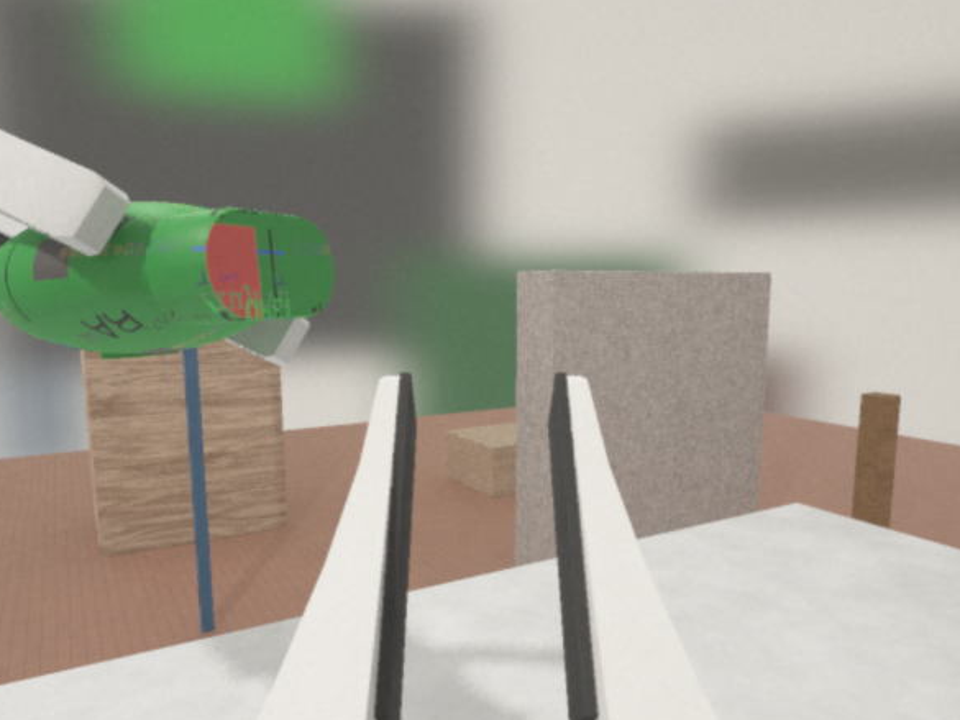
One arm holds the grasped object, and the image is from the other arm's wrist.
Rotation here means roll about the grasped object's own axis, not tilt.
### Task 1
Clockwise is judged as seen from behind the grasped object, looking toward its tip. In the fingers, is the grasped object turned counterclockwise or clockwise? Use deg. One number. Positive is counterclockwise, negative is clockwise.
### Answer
-27
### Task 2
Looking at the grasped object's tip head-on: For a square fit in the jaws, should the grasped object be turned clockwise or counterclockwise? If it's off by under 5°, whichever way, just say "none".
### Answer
Clockwise
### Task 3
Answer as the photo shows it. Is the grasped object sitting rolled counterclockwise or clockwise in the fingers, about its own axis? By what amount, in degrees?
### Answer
27° counterclockwise
